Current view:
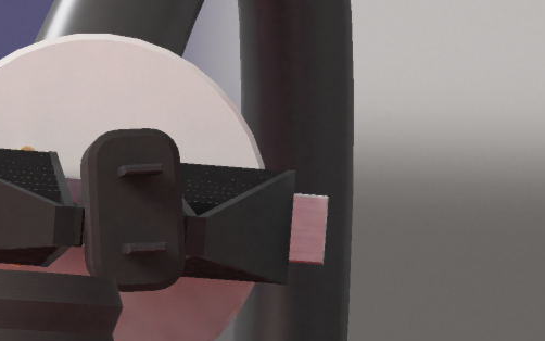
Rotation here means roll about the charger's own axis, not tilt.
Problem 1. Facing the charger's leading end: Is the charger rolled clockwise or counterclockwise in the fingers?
counterclockwise
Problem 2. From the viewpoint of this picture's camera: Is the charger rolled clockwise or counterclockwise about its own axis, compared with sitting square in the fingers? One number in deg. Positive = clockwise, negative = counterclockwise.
-7
